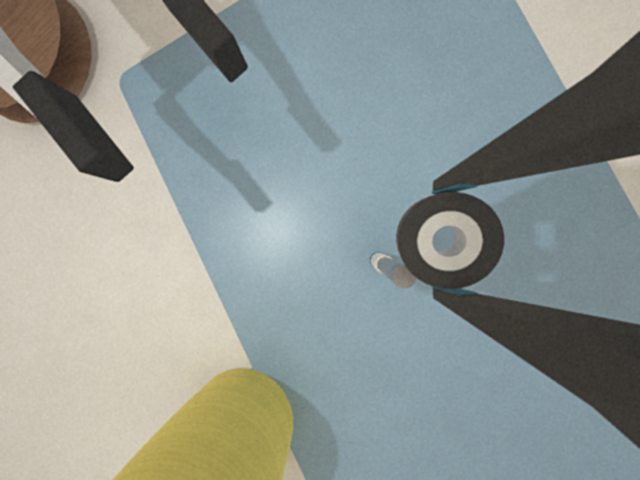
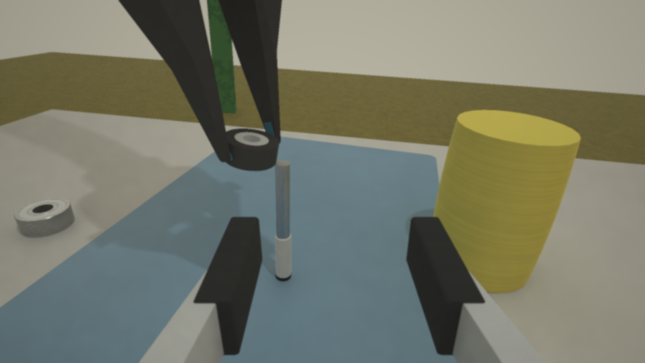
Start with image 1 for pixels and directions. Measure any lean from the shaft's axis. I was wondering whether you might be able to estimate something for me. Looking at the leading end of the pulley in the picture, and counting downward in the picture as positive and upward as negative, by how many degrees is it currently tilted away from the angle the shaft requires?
-5.5°
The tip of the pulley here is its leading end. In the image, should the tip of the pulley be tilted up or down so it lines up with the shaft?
down
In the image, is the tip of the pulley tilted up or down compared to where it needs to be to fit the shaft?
up
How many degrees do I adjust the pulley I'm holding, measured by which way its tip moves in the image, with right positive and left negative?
-6.8°
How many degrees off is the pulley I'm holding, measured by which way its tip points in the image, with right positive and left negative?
6.8°
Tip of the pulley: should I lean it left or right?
Left.
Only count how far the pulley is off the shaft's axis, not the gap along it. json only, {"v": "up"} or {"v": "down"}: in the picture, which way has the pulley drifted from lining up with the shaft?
{"v": "up"}
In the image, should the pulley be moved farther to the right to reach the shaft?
No
